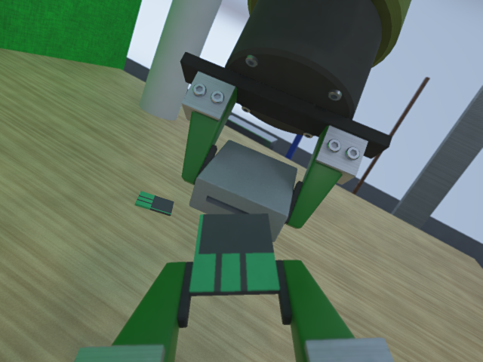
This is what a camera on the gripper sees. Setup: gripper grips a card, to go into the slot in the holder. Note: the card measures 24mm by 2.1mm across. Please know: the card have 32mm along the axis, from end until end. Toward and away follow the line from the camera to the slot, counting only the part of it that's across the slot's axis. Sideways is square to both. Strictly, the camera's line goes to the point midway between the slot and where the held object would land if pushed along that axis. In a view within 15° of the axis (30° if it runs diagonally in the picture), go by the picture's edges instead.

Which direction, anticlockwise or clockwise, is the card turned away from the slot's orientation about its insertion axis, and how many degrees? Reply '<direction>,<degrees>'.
anticlockwise,18

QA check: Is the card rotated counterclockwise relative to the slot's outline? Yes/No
Yes

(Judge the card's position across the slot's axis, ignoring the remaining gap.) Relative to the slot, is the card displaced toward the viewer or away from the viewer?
Toward the viewer

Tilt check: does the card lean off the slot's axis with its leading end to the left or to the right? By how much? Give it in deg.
17° left

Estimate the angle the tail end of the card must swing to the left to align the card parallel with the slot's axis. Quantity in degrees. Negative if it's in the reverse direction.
+17
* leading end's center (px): (234, 215)
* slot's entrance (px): (236, 211)
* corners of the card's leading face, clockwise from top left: (200, 214), (268, 213), (267, 217), (200, 218)
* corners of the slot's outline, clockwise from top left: (207, 195), (267, 221), (265, 226), (205, 200)
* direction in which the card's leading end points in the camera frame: [-0.04, -0.56, 0.83]
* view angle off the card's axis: 40°
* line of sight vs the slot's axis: 37°
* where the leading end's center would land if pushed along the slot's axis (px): (238, 207)
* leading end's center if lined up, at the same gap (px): (232, 219)
